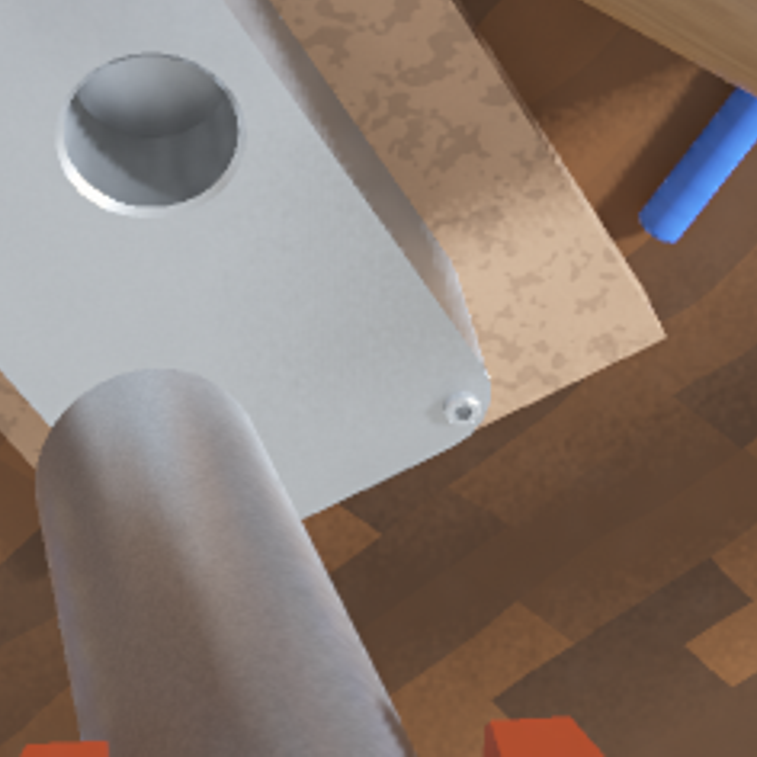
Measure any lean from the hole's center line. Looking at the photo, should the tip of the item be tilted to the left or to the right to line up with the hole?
To the right.
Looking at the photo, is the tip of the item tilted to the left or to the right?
To the left.
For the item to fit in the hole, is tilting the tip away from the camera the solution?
No
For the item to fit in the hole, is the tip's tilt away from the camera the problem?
Yes
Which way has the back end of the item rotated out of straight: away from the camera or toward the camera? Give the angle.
Toward the camera, 14°
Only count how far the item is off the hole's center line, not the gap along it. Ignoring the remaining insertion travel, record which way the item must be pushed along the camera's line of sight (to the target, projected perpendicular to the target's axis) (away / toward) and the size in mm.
Toward, 4.2 mm
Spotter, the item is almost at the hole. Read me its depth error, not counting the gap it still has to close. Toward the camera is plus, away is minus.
-4.2 mm
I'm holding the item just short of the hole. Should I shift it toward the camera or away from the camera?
I should shift it toward the camera.
